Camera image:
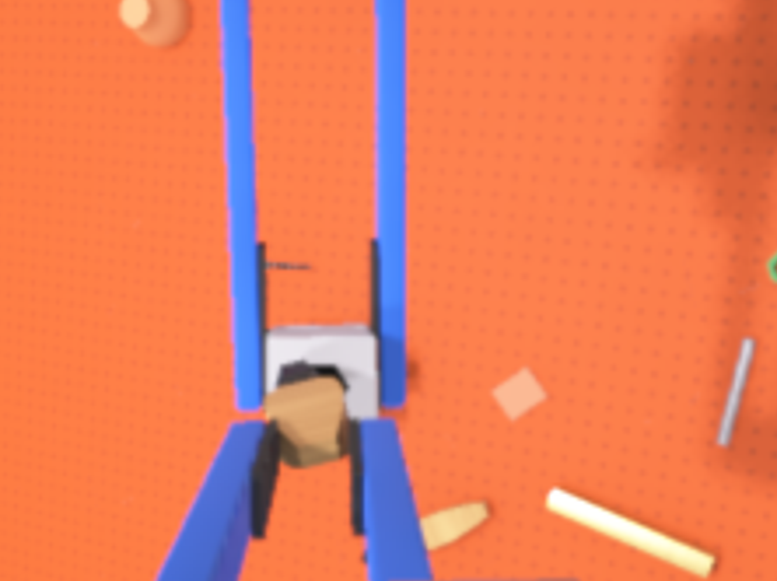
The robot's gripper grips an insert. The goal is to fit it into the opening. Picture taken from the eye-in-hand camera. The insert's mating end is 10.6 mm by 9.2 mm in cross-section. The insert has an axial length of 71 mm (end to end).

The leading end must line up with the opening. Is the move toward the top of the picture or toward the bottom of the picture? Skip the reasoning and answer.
down

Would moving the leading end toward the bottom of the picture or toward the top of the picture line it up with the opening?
down

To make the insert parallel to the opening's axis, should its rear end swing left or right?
left

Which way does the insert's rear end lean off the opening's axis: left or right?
right

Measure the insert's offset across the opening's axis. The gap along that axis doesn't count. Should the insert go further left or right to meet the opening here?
right

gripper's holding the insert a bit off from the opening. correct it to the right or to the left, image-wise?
to the right
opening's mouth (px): [322, 387]
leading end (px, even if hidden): [296, 379]
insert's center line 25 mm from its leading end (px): [302, 400]
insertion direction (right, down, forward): [-0.05, -0.13, 0.99]
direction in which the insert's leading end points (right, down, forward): [-0.09, -0.14, 0.99]

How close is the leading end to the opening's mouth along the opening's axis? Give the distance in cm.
Unclear from nearly end-on: about 0.00 to 1.20 cm. A side view would help.
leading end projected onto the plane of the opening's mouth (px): [296, 376]
